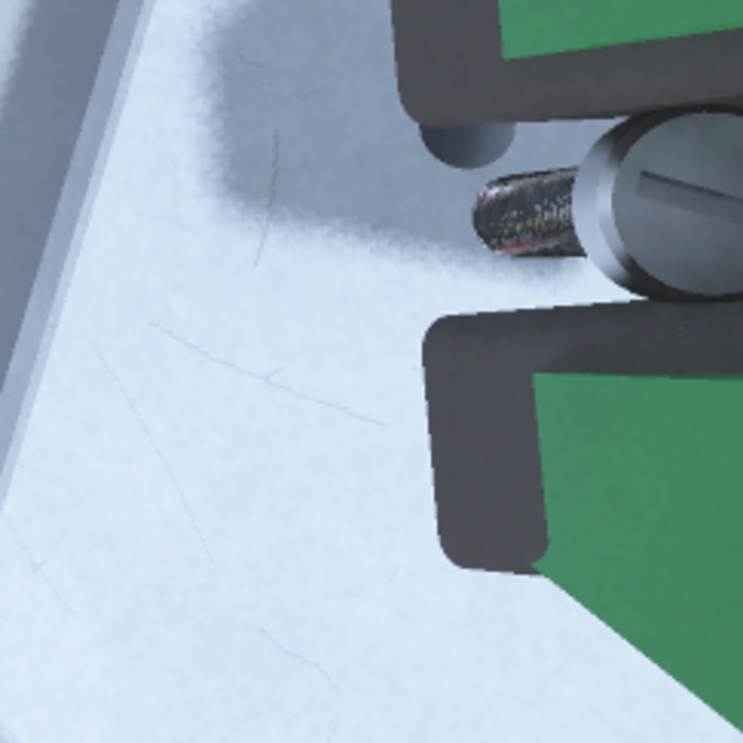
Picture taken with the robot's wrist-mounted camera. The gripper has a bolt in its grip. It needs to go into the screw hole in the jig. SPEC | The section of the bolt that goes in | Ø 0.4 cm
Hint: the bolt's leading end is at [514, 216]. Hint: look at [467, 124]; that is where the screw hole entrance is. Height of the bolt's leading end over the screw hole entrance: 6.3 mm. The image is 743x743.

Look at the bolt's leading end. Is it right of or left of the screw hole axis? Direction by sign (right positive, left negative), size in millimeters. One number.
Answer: 0.6

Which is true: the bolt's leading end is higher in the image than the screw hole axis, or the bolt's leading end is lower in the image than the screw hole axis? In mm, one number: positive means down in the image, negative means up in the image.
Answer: 4.7

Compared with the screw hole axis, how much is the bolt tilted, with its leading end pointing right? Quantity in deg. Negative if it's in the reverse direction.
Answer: -1
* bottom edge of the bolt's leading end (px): [515, 257]
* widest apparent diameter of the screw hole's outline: 97 px
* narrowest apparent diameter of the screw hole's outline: 89 px
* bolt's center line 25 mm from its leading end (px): [693, 204]
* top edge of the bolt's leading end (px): [513, 175]
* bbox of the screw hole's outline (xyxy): [419, 79, 515, 168]
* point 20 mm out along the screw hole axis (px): [577, 100]
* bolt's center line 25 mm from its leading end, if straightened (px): [680, 206]
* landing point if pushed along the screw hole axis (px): [482, 218]
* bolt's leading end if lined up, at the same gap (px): [498, 117]
